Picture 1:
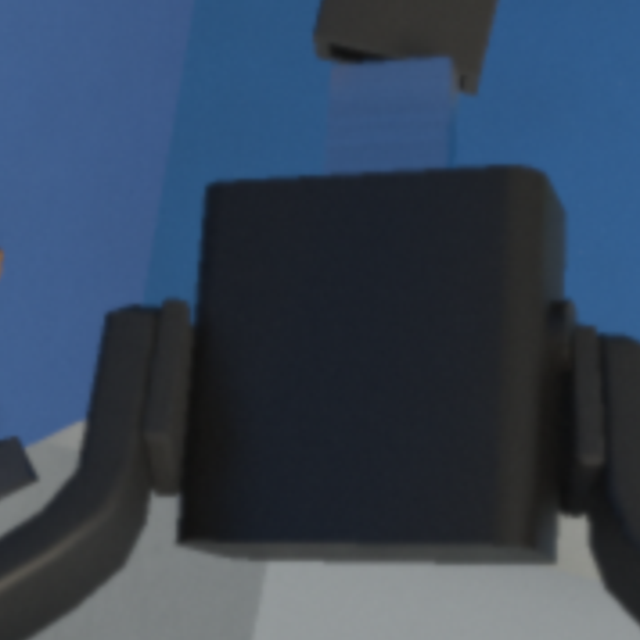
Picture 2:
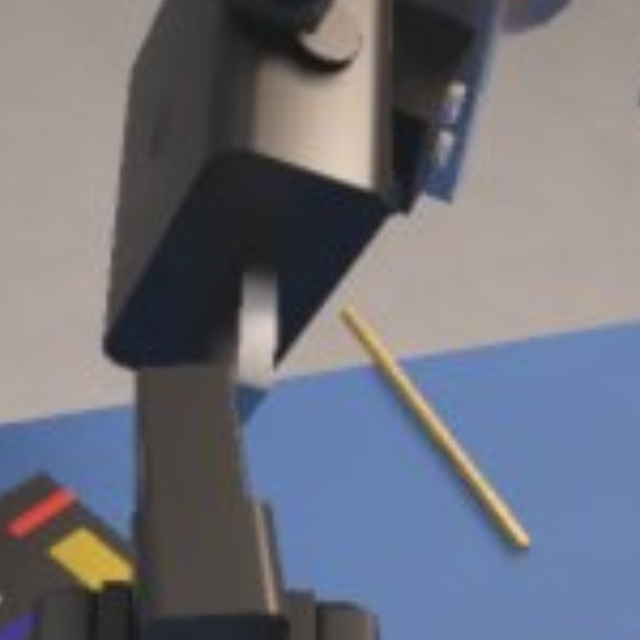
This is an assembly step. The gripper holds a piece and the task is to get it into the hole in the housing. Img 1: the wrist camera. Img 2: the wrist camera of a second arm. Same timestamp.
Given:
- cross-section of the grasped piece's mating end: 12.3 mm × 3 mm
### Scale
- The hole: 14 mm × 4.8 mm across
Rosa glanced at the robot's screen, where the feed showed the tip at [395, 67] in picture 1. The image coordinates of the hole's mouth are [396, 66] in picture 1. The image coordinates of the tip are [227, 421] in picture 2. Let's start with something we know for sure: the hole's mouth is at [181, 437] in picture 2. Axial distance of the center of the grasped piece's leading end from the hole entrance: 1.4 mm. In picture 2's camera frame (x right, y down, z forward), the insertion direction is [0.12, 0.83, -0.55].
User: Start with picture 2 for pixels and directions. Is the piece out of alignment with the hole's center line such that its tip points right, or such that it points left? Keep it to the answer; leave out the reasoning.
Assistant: Left
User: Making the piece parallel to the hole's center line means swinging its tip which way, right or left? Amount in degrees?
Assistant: 10° right
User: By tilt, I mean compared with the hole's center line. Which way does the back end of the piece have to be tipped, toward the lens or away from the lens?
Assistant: Away from the lens
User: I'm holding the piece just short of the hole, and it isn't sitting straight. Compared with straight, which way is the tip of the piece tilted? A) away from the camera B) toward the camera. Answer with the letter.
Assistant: A
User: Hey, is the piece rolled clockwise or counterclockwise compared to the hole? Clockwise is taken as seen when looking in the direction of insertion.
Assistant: Counterclockwise
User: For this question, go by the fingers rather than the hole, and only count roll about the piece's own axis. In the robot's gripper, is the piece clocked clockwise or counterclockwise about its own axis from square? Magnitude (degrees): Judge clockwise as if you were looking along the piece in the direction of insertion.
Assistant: 19° counterclockwise
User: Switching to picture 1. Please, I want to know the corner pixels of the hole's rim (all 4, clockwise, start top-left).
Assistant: [327, 42], [465, 75], [462, 89], [330, 57]
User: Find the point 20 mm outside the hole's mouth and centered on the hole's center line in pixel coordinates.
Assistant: [351, 256]
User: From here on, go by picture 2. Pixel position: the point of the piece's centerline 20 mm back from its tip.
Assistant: [239, 233]
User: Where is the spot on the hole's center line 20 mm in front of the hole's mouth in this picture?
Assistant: [161, 273]
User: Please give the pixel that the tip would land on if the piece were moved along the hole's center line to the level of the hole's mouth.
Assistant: [229, 434]
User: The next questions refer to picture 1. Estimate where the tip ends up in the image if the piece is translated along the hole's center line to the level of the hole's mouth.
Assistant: [398, 53]
